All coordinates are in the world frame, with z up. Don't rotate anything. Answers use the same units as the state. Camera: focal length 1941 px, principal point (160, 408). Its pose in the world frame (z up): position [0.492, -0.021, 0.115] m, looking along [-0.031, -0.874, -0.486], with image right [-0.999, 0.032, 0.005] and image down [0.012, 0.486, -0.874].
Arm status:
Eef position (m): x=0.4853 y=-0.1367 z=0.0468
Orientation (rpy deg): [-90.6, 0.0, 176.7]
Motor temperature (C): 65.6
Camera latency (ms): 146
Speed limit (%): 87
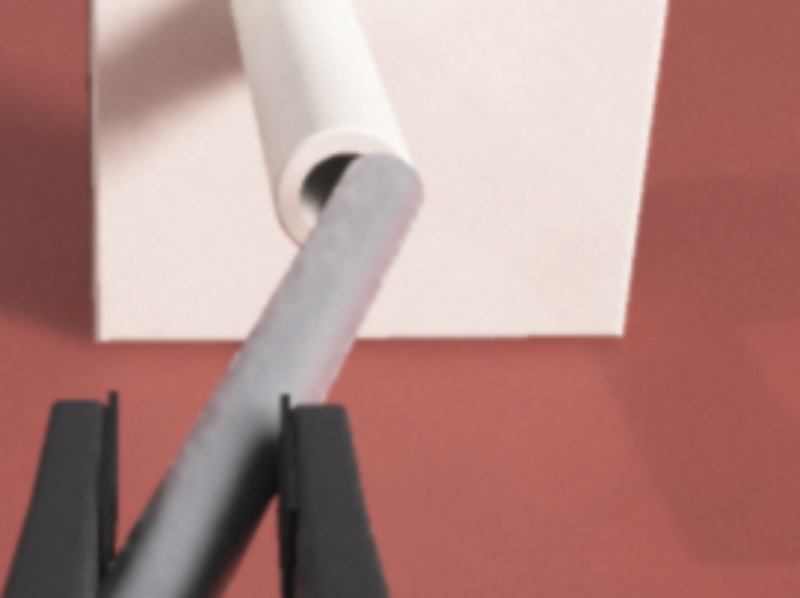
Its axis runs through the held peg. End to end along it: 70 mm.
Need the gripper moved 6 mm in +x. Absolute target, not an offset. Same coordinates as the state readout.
x=0.4913 y=-0.1367 z=0.0468
